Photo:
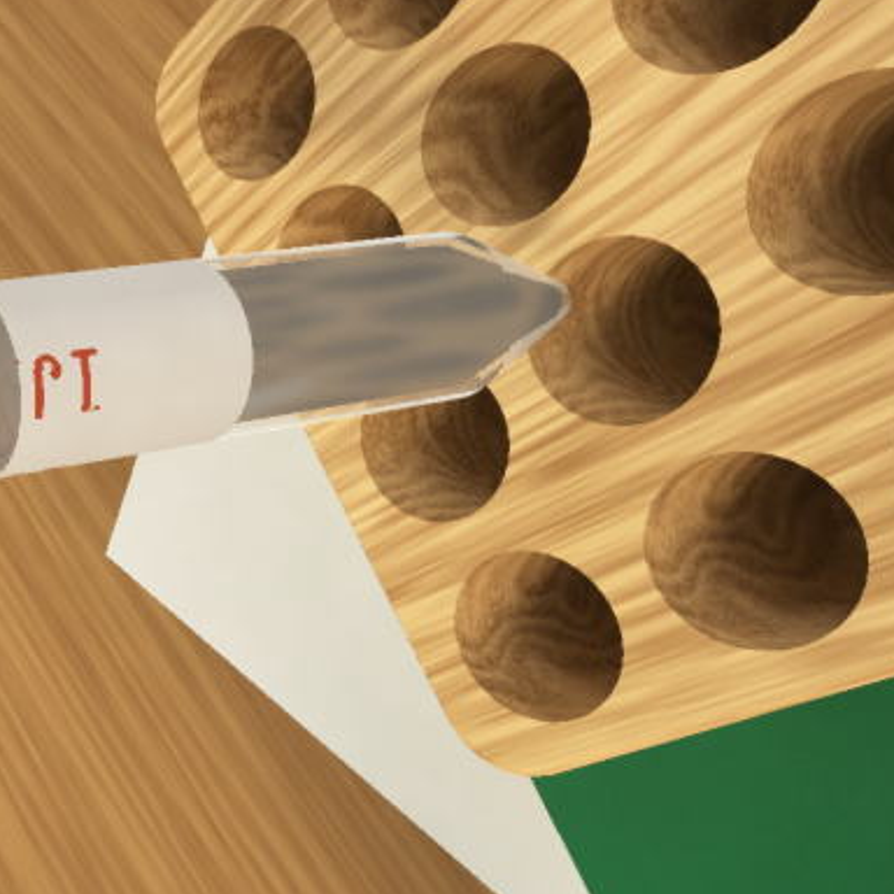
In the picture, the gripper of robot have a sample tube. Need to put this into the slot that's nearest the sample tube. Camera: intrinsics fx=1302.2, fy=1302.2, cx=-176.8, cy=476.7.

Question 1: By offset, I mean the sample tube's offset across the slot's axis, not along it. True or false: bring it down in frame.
True

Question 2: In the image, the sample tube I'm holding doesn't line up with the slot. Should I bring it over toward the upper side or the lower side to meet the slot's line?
lower

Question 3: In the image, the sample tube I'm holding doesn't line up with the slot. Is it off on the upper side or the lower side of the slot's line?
upper

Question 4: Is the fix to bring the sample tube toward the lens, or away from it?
Toward the lens, 1 mm.

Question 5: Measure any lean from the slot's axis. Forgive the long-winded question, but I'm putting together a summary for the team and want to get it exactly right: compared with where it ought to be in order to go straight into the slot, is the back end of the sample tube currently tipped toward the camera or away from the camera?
Away

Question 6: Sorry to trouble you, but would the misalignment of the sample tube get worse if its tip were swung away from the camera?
No

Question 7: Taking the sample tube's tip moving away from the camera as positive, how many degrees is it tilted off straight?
-9°
